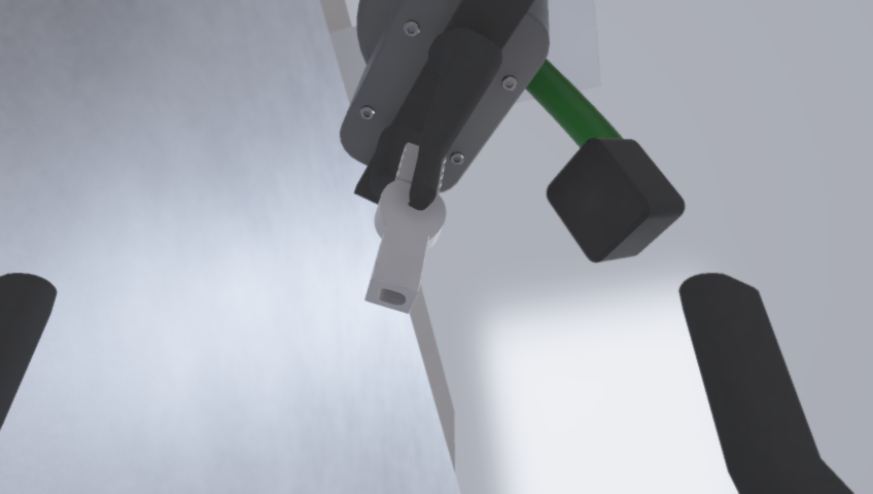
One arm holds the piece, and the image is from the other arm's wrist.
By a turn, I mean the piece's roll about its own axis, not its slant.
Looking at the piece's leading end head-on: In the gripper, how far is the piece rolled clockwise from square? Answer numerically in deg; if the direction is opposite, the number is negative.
-10

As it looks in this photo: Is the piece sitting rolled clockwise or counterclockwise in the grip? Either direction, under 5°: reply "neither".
Counterclockwise
